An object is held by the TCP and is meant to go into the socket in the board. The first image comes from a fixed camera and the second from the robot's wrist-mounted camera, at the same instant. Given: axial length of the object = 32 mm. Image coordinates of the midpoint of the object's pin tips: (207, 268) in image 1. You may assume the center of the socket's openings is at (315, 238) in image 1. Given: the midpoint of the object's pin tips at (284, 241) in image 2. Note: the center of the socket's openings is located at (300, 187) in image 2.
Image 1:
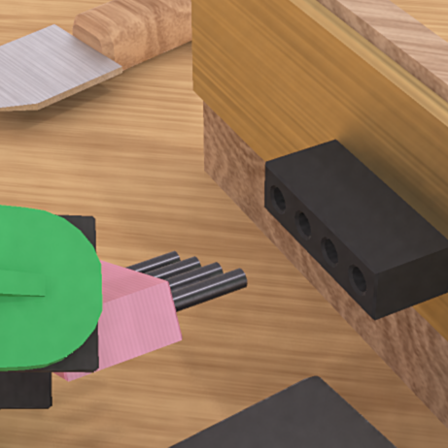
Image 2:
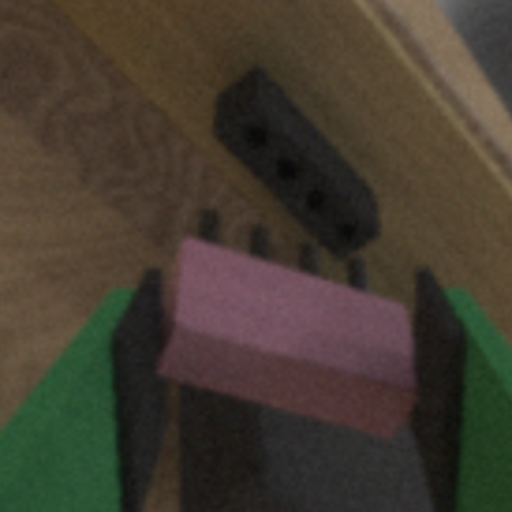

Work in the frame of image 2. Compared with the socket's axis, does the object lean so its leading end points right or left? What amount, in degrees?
left, 1°
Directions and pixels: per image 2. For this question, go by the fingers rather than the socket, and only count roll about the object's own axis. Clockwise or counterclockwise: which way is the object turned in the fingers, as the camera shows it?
clockwise
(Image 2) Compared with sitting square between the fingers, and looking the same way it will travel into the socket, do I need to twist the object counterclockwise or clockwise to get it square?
counterclockwise
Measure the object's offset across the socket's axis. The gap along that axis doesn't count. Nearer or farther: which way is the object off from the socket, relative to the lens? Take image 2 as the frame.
Nearer
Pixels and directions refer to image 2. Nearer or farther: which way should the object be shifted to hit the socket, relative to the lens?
Farther
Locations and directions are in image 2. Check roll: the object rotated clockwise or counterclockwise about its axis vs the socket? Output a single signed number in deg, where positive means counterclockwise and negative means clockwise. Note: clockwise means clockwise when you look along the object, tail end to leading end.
28
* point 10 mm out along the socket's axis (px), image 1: (262, 257)
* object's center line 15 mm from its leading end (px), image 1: (122, 297)
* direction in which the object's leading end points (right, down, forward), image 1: [0.88, -0.29, 0.38]
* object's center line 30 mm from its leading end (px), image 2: (289, 375)
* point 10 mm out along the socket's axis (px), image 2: (301, 220)
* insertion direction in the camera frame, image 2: [-0.01, -0.61, 0.79]
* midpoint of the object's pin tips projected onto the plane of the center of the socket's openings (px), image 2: (283, 179)
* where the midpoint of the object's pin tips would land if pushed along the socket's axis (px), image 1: (306, 234)
